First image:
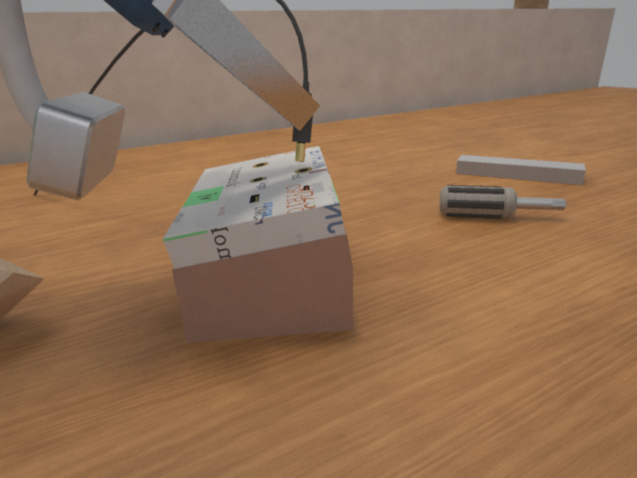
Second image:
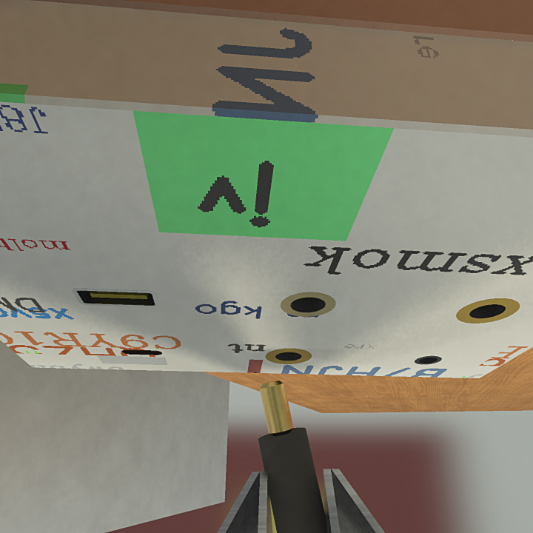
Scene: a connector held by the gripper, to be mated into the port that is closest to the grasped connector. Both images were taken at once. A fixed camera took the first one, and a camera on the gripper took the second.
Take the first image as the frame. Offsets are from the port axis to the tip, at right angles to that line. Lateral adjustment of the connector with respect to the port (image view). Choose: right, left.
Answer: Right
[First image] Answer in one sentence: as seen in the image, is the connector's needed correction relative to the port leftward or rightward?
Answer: Its needed correction is rightward.
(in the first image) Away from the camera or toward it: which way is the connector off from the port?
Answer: toward
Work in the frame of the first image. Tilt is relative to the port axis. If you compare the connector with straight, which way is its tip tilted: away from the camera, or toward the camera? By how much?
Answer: Toward the camera, 14 degrees
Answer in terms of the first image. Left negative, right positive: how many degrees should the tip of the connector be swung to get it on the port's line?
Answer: 17°
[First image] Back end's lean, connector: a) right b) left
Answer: a
